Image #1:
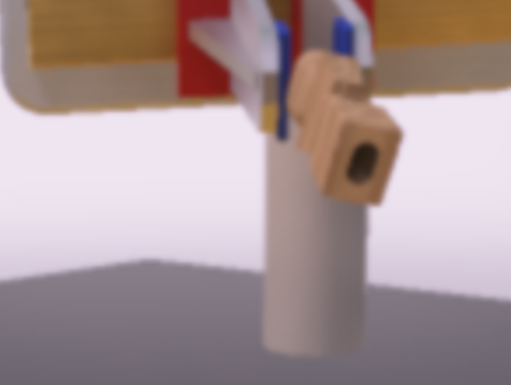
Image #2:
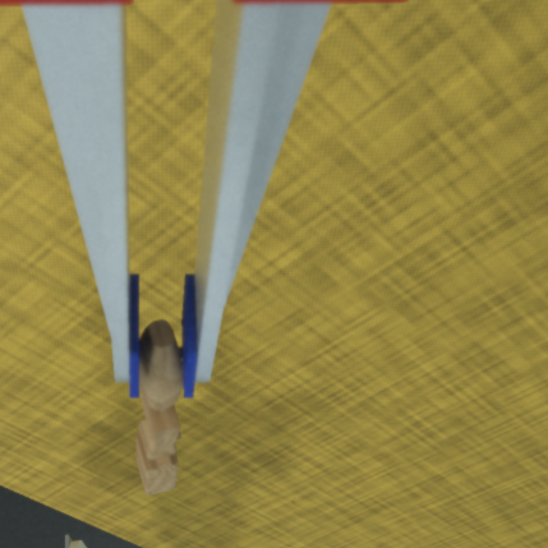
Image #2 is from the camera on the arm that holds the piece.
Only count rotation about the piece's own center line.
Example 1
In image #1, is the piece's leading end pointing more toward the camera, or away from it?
Toward

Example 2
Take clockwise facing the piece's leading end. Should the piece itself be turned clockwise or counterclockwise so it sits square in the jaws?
Counterclockwise
